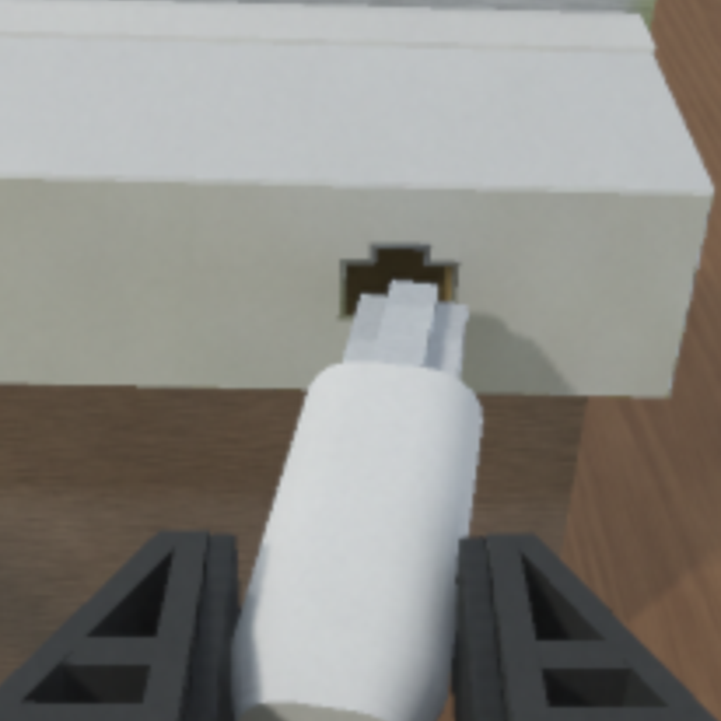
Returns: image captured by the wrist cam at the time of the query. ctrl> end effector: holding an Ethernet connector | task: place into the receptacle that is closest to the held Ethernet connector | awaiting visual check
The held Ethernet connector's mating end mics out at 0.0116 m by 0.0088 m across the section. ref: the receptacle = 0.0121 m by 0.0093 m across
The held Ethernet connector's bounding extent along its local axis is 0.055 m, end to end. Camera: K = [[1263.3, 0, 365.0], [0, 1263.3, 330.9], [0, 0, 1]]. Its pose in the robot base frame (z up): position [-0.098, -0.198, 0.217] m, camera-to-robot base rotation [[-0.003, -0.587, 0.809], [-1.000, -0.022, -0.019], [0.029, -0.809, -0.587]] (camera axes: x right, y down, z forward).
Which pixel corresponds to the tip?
(413, 322)
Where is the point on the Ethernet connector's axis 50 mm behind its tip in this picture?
(333, 693)
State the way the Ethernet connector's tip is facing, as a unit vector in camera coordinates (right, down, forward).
[0.16, -0.59, 0.79]
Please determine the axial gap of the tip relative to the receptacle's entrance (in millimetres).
6.2 mm
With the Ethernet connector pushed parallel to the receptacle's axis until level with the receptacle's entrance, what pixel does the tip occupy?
(411, 291)
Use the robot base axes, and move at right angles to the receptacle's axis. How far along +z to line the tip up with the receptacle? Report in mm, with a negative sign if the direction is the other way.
-0.1
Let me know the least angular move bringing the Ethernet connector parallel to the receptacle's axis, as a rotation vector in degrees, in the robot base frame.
[0, 1, 9]
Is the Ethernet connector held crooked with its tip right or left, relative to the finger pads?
Right
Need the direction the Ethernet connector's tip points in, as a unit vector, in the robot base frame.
[0.99, -0.16, 0.02]
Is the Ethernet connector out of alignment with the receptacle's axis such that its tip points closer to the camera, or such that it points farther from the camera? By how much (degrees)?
0°
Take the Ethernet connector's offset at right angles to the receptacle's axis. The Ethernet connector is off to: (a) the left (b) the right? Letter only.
b
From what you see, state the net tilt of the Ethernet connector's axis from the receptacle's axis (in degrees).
9°
